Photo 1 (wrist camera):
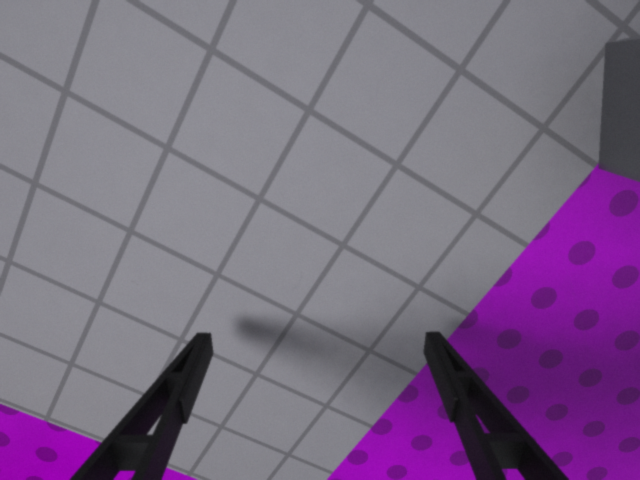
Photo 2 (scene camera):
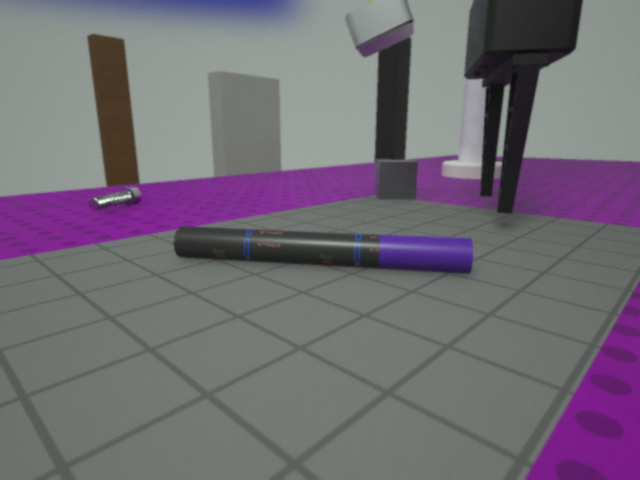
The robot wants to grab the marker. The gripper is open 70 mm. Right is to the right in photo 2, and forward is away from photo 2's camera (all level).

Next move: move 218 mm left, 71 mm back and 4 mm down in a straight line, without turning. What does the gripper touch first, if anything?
The marker
